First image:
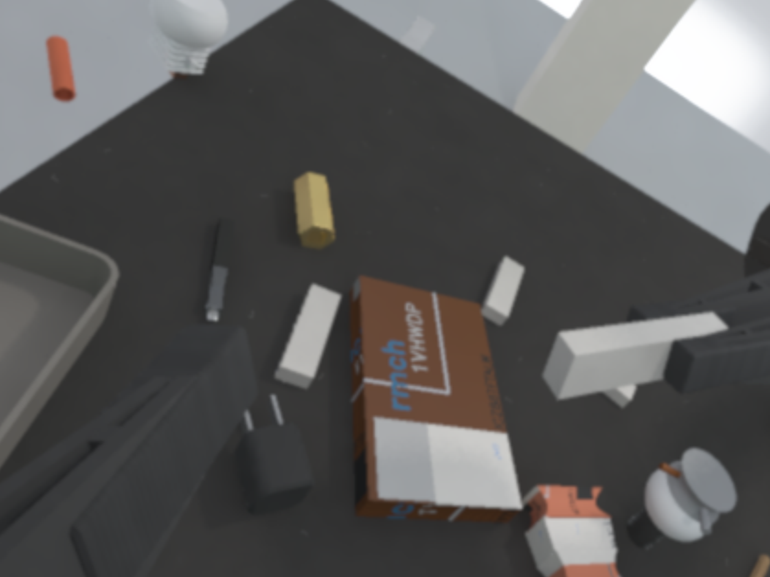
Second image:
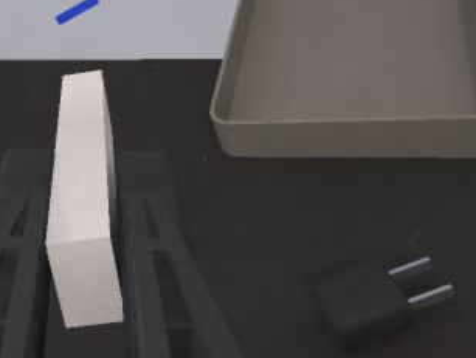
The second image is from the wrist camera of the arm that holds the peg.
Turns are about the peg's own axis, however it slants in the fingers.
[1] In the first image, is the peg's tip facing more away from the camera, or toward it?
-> toward

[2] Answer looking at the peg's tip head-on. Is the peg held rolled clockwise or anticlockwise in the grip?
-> clockwise

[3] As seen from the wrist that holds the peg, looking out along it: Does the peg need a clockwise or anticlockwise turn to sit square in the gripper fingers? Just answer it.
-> clockwise
